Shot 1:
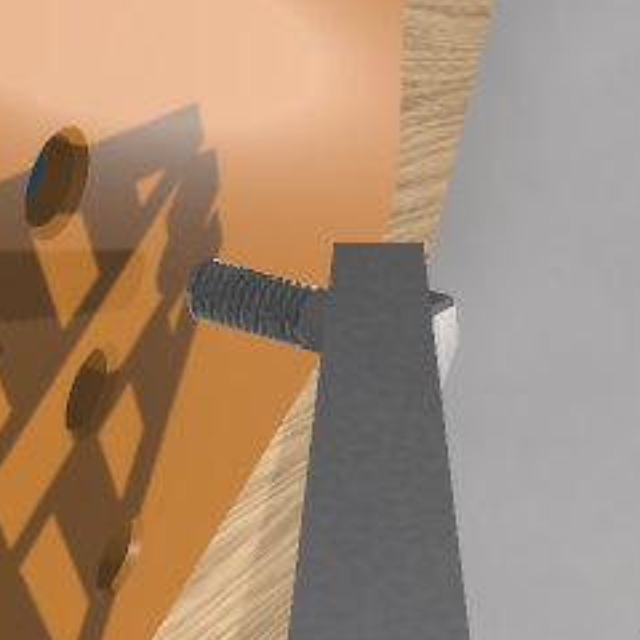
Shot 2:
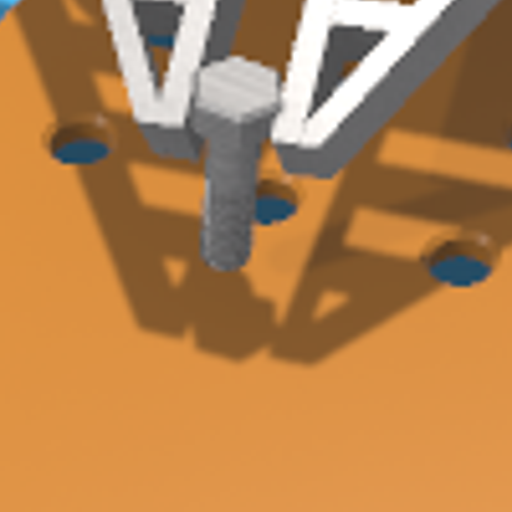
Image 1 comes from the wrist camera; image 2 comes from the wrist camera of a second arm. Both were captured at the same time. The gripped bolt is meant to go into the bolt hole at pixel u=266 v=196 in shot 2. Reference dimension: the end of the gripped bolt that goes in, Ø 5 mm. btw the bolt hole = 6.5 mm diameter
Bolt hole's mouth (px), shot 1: [92, 392]
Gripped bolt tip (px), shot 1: [201, 287]
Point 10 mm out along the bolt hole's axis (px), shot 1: [211, 433]
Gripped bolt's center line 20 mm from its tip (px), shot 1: [432, 352]
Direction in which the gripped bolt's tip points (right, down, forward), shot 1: [-0.90, -0.22, 0.38]
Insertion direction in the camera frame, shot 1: [-0.92, -0.27, 0.27]
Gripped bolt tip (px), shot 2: [225, 253]
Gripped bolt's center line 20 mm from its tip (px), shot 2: [238, 89]
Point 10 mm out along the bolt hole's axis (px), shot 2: [261, 118]
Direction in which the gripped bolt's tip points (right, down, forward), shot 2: [-0.12, 0.62, 0.78]
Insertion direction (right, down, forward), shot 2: [0.00, 0.62, 0.78]
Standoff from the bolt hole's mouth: 3.2 mm
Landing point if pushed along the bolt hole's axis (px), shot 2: [227, 277]
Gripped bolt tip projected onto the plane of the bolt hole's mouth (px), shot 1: [165, 276]

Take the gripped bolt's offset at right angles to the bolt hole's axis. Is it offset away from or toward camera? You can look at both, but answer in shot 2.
Toward

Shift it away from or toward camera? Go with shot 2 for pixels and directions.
Away

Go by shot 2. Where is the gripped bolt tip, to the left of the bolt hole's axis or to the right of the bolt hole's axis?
Left

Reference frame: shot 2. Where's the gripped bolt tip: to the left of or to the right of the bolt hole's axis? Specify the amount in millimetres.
Left, 4.3 mm

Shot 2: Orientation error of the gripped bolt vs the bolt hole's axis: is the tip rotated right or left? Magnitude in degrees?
Left, 7°
